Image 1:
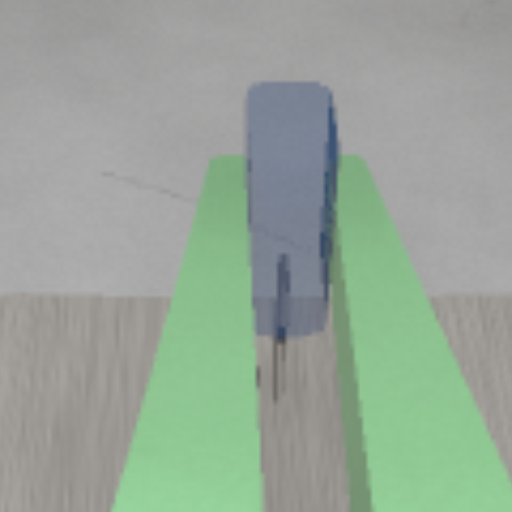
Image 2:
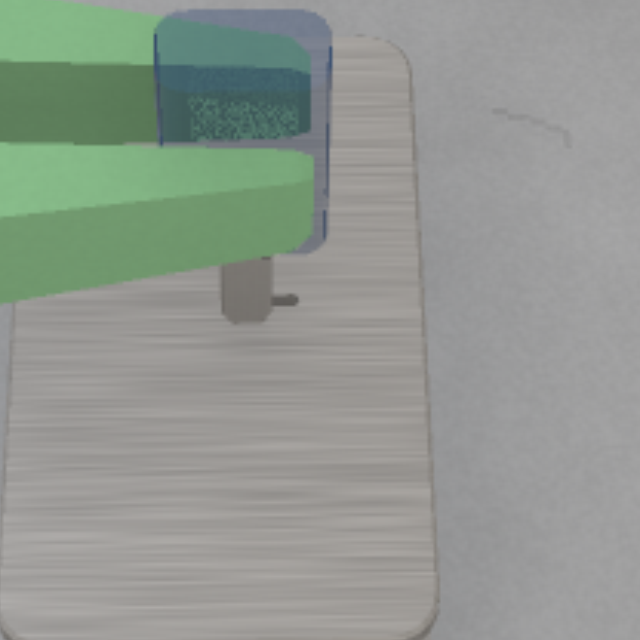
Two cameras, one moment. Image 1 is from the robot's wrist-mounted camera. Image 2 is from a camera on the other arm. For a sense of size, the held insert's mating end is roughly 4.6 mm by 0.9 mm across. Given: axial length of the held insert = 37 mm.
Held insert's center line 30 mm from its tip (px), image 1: [289, 181]
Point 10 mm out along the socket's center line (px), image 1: [259, 315]
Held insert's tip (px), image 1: [276, 394]
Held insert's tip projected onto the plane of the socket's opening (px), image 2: [247, 322]
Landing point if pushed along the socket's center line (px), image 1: [276, 395]
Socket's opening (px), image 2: [272, 300]
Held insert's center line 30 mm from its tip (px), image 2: [243, 108]
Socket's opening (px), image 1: [254, 380]
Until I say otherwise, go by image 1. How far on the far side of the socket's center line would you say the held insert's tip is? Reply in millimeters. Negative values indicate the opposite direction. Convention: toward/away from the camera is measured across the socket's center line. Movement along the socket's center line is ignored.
-2.0
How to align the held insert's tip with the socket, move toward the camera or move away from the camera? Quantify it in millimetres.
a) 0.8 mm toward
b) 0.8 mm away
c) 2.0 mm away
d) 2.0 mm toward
c
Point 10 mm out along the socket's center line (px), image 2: [271, 235]
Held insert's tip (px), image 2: [247, 321]
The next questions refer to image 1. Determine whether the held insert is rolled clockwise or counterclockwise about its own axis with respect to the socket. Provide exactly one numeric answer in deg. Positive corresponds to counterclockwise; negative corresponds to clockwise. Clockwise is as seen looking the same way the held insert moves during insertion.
0
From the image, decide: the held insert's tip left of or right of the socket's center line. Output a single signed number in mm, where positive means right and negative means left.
2.5
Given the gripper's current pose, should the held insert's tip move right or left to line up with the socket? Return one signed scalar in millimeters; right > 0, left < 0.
-2.5
